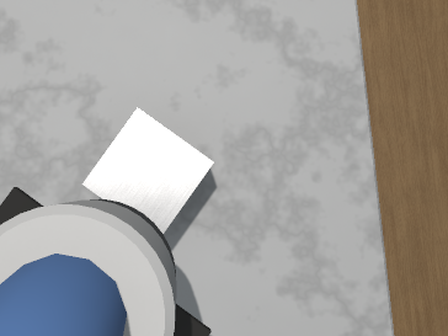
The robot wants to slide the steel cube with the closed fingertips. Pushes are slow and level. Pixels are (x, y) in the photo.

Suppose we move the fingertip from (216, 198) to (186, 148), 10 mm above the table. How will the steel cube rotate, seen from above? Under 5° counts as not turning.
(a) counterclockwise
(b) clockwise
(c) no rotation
a
